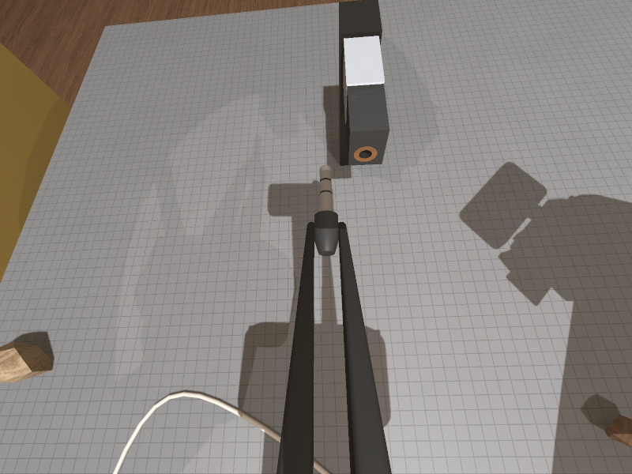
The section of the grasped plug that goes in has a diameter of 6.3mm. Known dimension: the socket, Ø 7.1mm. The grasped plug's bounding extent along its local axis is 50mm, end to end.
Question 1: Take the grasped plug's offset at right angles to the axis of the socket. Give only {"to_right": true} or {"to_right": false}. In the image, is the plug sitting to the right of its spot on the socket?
{"to_right": false}

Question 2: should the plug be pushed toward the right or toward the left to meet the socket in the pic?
toward the right
